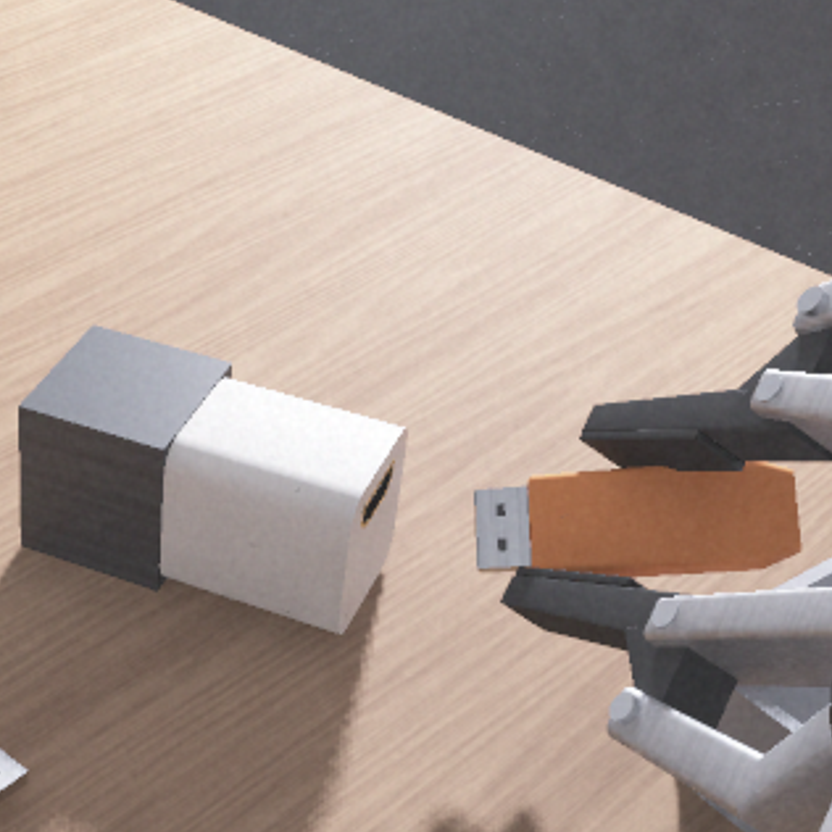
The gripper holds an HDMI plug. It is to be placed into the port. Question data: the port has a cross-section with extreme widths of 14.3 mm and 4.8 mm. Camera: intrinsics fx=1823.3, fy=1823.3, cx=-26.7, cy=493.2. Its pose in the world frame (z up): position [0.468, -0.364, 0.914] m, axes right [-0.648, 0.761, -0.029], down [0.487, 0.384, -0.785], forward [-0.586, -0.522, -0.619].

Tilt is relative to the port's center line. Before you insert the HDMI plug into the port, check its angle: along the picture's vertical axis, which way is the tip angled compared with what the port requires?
Down
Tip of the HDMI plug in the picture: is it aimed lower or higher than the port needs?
lower
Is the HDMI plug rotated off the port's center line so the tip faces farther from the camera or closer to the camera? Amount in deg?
closer, 2°
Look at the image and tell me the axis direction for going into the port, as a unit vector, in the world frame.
[0.19, -0.98, 0.00]
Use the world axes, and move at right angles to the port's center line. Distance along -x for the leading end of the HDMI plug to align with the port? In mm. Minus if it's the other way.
0.6
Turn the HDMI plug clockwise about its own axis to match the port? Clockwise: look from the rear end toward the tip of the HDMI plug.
yes
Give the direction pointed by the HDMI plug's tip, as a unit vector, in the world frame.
[0.42, -0.87, -0.27]
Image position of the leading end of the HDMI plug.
[477, 533]
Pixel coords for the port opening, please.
[377, 497]
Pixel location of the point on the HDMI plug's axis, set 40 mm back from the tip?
[731, 515]
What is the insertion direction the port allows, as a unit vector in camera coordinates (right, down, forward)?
[-0.87, -0.28, 0.40]
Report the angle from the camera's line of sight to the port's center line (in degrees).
78°
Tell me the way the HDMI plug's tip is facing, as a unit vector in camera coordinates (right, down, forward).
[-0.92, 0.08, 0.37]
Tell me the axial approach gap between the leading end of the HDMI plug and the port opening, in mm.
18.0 mm
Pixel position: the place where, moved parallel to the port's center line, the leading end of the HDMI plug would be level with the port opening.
[375, 502]
